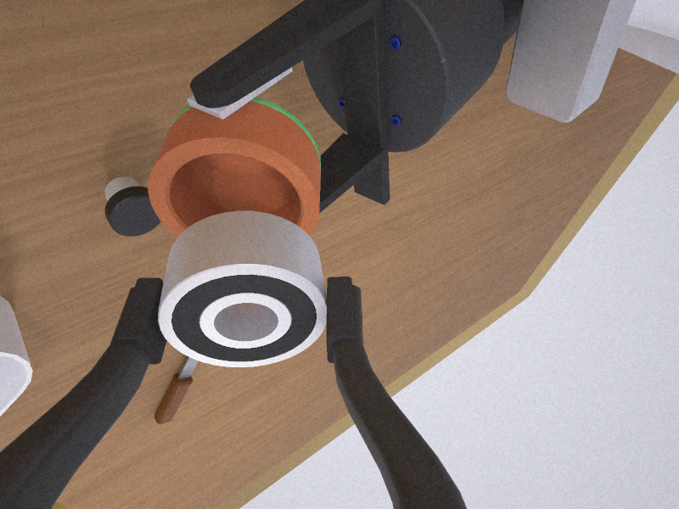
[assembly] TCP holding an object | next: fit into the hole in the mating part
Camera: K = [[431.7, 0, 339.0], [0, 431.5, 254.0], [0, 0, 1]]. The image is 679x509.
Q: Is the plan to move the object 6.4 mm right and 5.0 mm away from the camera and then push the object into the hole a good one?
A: No. That move goes the wrong way. Swing the object's back end 6 deg left and 8 deg away from the camera, pivoting on its leading end. Shift the object 6.4 mm left and 5.0 mm away from the camera. Then guide it straight in.
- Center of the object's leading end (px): (246, 268)
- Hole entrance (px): (236, 207)
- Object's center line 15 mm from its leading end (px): (246, 311)
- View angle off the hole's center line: 46 deg
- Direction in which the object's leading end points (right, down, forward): [-0.15, -0.70, 0.70]
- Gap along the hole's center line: 27.4 mm
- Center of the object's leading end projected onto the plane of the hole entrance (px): (258, 201)
